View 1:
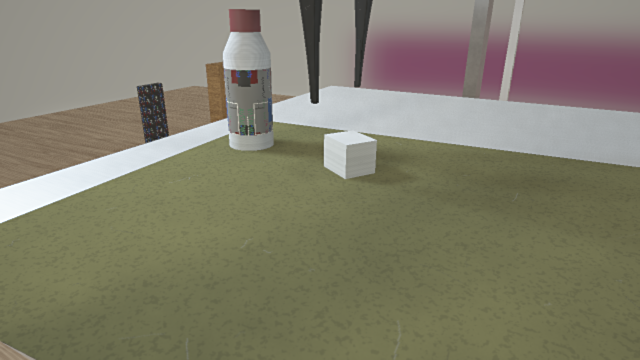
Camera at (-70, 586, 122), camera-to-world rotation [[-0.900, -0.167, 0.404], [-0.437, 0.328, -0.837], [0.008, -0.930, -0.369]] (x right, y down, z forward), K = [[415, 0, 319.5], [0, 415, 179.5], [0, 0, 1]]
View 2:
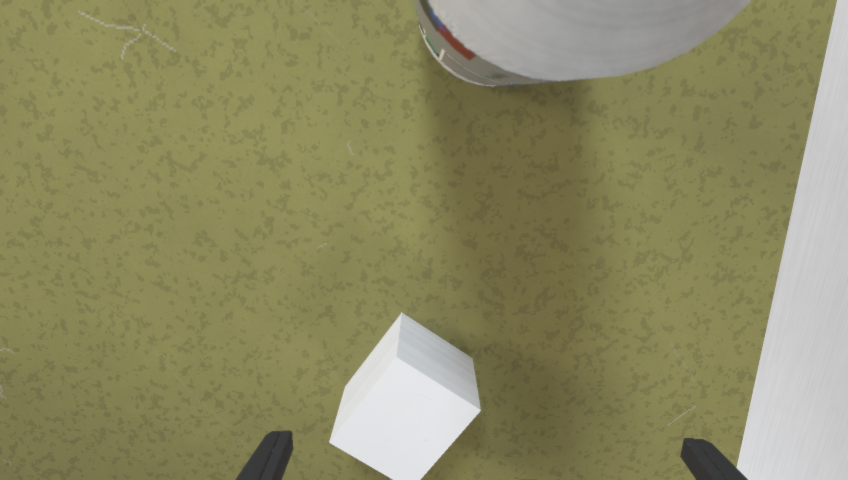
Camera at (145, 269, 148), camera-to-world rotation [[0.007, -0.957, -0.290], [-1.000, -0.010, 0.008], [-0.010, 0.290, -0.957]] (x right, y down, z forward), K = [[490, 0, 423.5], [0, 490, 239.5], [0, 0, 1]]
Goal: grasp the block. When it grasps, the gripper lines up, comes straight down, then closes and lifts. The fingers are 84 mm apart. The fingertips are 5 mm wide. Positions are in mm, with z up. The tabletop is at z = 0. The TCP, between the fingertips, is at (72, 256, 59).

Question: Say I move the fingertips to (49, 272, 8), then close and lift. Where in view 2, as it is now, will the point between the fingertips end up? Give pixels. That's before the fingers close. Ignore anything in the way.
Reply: (416, 395)

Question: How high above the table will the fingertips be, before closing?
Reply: 8 mm

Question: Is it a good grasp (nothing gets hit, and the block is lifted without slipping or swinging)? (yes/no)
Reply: yes
